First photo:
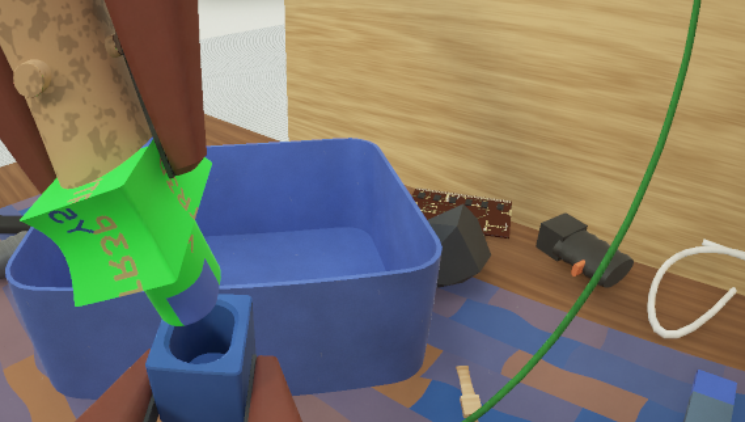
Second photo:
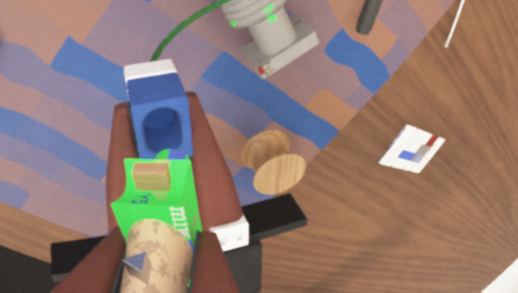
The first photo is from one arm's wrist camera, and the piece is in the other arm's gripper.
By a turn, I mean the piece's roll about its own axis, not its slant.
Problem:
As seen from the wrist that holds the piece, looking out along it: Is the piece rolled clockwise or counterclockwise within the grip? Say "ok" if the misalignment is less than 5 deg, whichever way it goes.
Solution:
ok
